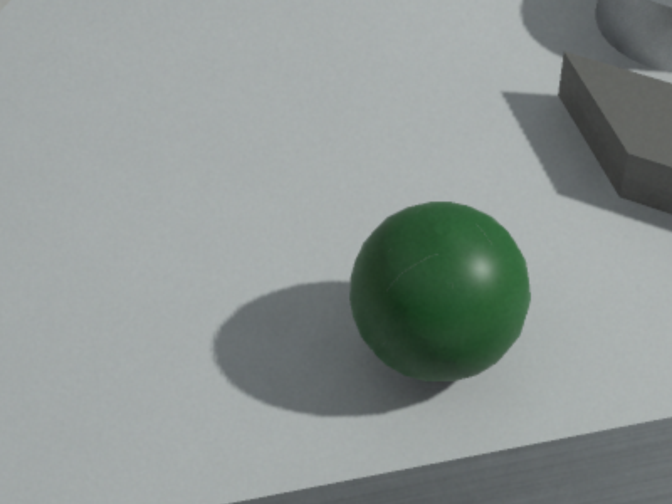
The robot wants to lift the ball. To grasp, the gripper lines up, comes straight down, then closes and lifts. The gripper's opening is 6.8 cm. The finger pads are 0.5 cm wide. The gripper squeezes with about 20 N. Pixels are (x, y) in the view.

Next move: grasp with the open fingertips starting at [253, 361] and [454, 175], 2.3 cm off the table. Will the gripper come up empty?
Yes
